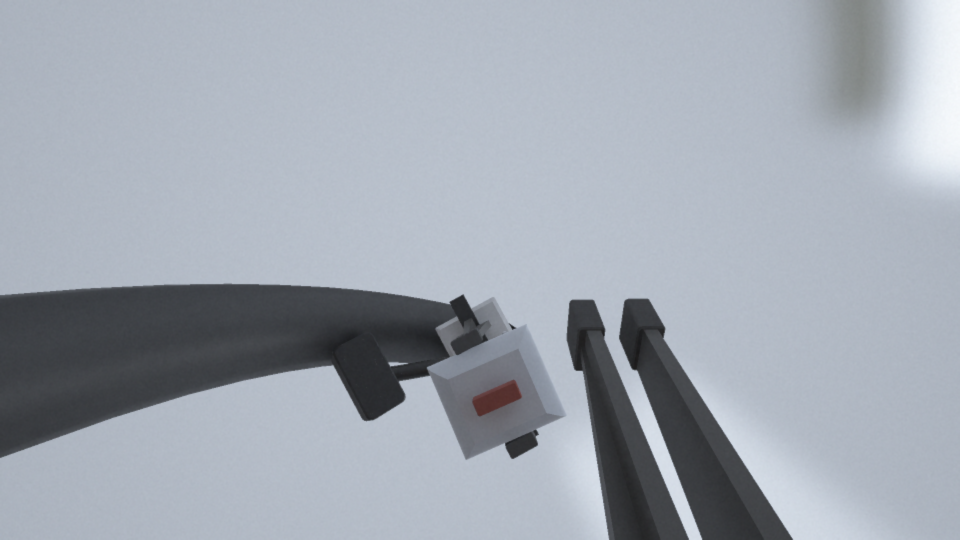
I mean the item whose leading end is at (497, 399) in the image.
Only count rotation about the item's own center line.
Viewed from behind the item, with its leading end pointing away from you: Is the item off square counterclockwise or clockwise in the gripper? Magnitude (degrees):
5 deg counterclockwise
